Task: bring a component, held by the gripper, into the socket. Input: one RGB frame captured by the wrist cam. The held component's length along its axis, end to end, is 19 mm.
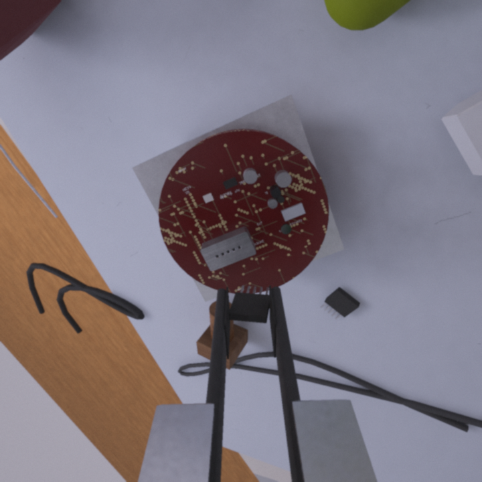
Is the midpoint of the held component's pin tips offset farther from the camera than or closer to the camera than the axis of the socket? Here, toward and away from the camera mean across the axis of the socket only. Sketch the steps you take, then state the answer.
Tip at x=255, y=287, socket at x=228, y=252
Gap along the axis ≈ 8.0 mm
Pushed straight in, it lands at x=254, y=277
Its miss has a component of 26.1 px farther from the camera
Scale that way ≈ 2.12 px/mm
Offset = 26.1 / 2.12 = 12.3 mm
Answer: Farther
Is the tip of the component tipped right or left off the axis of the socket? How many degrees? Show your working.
Tip at x=255, y=287
10 mm back along its center line: x=251, y=302
If it were straight, that would be at x=256, y=300
The difference has a component of 5.0 px left
At about 2.62 px/mm, that's 5.0 / 2.62 = 1.9 mm
Its back end leans asin(1.9 / 10) = 11° that way, so its tip points right
Answer: 11° right
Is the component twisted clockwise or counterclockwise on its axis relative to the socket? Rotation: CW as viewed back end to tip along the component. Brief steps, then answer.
Across its tip, its midline runs from x=242, y=286 to x=268, y=288
Matched to the socket, that would run from x=243, y=290 to x=267, y=284
So it's rolled about 21° clockwise
Answer: Clockwise
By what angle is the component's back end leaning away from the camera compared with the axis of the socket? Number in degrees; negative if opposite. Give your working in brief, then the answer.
Tip at x=255, y=287
10 mm back along its center line: x=251, y=302
If it were straight, that would be at x=256, y=300
The difference has a component of 2.7 px farther from the camera
At about 2.26 px/mm, that's 2.7 / 2.26 = 1.2 mm
Its back end leans asin(1.2 / 10) = 7° that way, so its tip points closer to the camera
Answer: 7
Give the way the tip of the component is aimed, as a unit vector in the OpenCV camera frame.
[0.19, -0.47, 0.86]
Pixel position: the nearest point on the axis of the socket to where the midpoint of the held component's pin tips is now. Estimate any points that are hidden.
x=227, y=260
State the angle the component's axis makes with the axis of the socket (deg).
13
